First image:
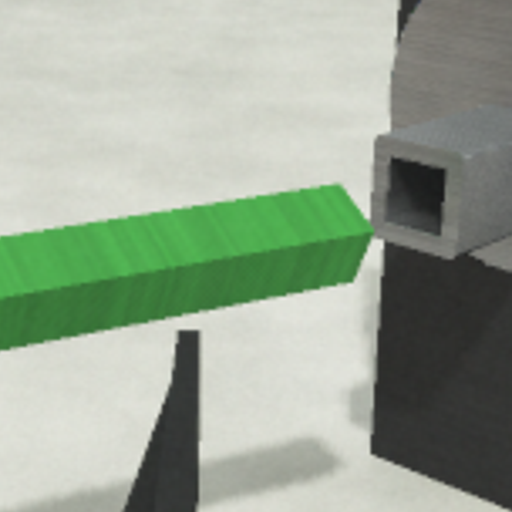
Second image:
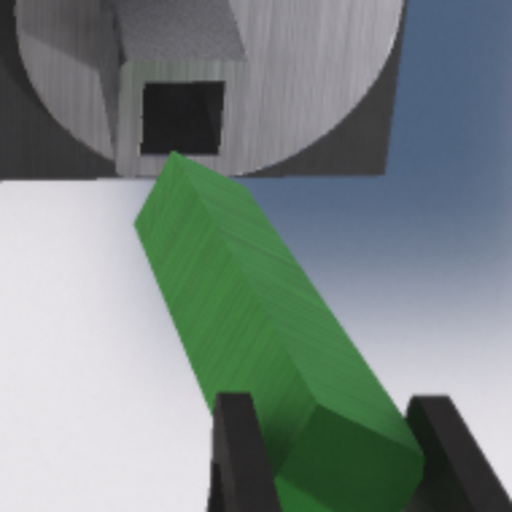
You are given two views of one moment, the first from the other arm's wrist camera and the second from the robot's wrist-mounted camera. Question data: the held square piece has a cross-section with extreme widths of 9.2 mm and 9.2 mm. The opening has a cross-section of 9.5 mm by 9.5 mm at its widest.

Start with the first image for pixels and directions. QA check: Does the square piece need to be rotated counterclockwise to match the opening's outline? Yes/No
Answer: Yes
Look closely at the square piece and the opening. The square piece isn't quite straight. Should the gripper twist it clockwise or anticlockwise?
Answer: anticlockwise
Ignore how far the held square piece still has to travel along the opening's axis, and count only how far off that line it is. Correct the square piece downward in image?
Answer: No
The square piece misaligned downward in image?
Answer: Yes
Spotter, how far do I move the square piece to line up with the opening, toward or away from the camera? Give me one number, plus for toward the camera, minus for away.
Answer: -1.0 mm
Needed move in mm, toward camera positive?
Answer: -1.0 mm
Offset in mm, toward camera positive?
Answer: 1.0 mm
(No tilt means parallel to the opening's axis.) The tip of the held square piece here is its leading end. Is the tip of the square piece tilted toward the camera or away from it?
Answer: toward
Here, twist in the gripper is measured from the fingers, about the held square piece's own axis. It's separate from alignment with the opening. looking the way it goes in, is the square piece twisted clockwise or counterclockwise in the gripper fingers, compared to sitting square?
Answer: clockwise
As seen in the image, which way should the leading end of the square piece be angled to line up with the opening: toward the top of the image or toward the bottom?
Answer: top
